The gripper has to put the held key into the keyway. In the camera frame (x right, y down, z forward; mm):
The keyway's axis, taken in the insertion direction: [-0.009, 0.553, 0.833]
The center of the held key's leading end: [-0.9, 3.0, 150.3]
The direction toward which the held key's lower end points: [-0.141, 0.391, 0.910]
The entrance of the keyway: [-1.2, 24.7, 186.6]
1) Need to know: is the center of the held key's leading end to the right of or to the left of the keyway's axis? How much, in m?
0.0001 m left
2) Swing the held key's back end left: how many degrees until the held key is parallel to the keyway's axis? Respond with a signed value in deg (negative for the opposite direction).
8
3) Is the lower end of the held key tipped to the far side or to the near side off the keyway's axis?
far side
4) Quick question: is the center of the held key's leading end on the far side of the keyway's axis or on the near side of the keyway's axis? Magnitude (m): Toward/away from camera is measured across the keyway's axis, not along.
0.0020 m to the near side
